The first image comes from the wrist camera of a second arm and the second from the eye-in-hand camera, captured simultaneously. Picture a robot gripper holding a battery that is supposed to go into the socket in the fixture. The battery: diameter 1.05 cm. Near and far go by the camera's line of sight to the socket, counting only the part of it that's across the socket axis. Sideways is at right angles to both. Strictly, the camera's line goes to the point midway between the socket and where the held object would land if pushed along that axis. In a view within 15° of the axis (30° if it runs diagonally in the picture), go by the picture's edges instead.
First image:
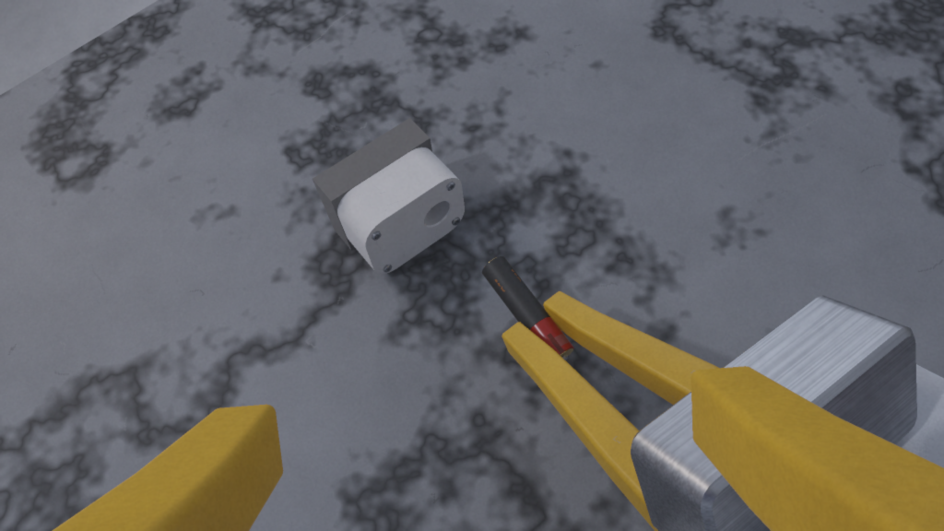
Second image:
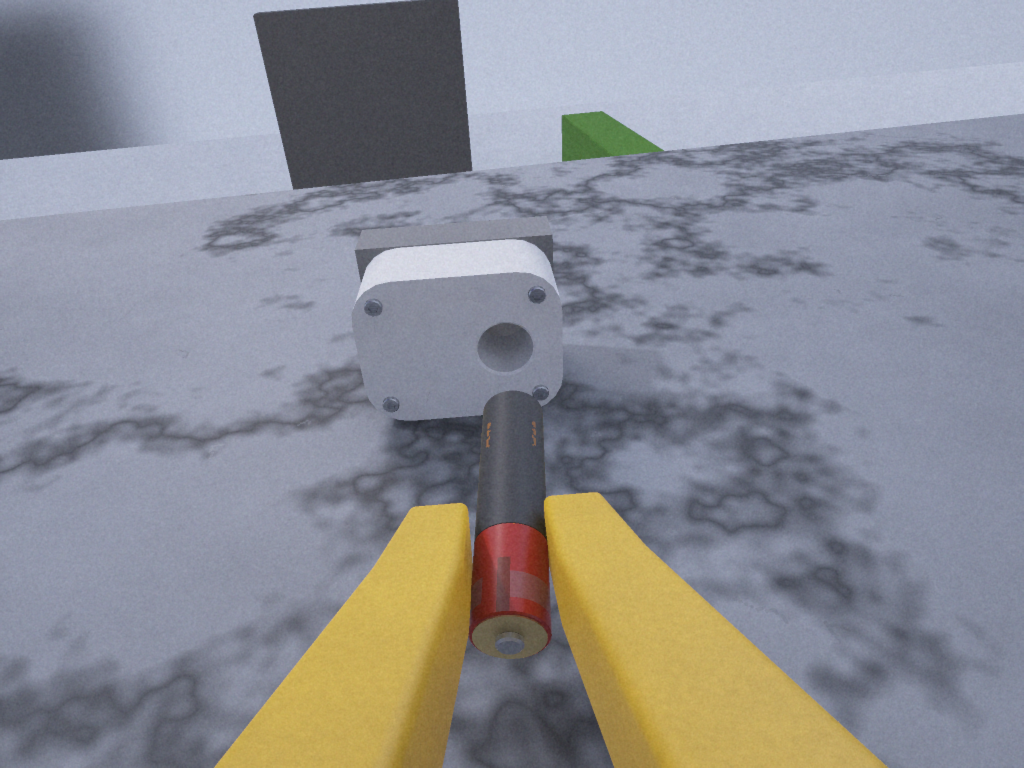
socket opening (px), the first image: [437, 214]
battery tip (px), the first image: [492, 264]
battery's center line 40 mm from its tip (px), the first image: [556, 348]
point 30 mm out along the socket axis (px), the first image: [483, 263]
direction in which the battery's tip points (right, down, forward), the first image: [-0.56, -0.75, 0.35]
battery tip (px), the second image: [512, 412]
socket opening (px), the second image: [505, 349]
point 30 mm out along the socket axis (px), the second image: [513, 425]
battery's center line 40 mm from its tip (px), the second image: [510, 610]
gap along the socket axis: 36.5 mm
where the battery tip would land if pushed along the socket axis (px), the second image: [502, 319]
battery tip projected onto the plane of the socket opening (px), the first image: [435, 203]

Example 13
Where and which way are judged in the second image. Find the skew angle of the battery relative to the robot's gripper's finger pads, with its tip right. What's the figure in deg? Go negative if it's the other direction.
4.4

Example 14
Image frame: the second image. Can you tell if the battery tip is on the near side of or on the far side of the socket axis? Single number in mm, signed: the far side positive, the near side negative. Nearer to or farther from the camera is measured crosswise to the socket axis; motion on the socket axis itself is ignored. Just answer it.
-7.6

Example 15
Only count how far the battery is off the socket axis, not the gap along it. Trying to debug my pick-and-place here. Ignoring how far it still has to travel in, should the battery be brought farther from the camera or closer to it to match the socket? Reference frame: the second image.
Farther

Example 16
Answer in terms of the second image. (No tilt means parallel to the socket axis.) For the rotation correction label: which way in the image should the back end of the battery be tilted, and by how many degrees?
Right, 4.5°

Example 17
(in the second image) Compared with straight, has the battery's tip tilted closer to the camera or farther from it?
Closer to the camera.

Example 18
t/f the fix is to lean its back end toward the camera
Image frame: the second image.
true
